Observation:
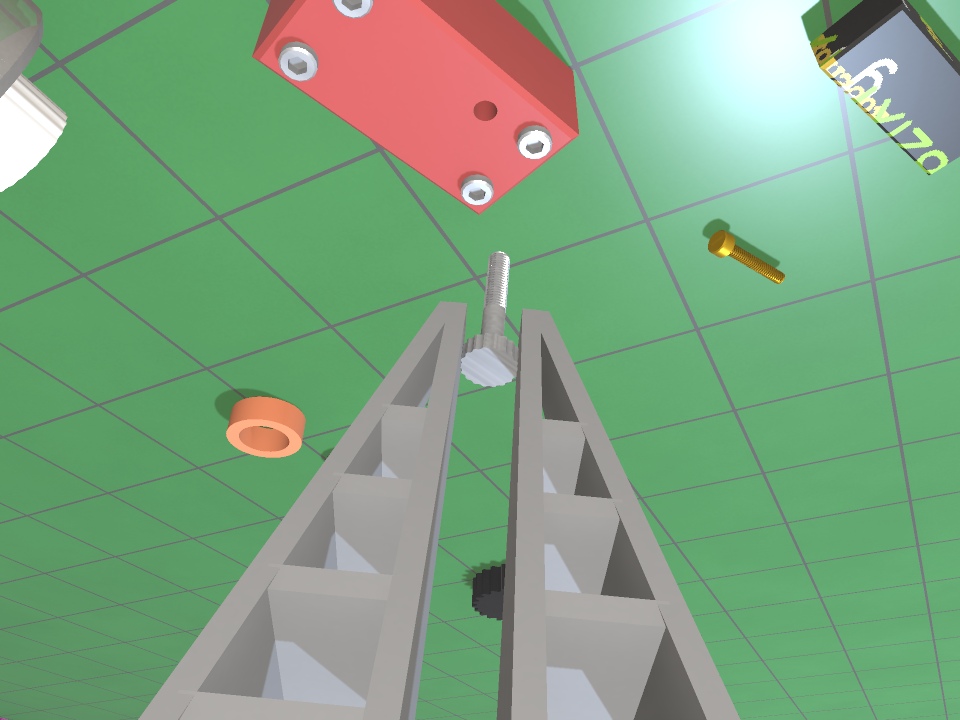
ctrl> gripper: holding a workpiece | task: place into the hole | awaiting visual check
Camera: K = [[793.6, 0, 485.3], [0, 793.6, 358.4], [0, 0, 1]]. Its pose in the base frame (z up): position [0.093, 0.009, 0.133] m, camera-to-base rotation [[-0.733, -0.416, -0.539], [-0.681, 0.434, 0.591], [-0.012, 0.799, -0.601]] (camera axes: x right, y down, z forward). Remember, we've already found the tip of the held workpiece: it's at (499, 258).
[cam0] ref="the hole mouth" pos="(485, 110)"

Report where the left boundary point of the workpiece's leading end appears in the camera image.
(488, 258)
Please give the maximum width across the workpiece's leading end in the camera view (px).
22 px
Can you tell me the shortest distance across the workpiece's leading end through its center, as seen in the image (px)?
17 px
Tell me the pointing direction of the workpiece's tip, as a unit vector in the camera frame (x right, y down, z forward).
[0.07, -0.74, 0.67]
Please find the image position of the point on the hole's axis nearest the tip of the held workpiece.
(482, 268)
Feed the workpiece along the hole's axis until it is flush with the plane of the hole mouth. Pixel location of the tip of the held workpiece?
(499, 101)
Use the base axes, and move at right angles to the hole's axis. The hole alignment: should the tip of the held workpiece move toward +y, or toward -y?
+y
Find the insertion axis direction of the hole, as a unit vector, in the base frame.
[0.00, 0.00, -1.00]
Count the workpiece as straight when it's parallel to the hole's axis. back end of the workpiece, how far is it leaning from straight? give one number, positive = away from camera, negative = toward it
-5.4°
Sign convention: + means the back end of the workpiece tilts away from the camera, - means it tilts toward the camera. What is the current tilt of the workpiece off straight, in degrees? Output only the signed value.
-5.4
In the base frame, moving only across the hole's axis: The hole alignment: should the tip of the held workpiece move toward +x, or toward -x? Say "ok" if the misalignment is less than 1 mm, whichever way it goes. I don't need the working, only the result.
ok
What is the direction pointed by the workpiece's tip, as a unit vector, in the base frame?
[-0.11, 0.03, -0.99]
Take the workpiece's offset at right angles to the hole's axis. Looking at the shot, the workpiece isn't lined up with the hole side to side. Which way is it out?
Right
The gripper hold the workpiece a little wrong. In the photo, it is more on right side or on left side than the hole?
Right side
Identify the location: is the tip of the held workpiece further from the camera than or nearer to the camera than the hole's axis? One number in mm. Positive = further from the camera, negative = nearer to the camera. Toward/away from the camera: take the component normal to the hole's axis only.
-1.9
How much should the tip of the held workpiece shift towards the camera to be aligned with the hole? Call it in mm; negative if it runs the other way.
-1.9
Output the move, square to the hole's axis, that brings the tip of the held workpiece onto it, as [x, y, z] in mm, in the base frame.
[0.4, 3.0, 0.0]
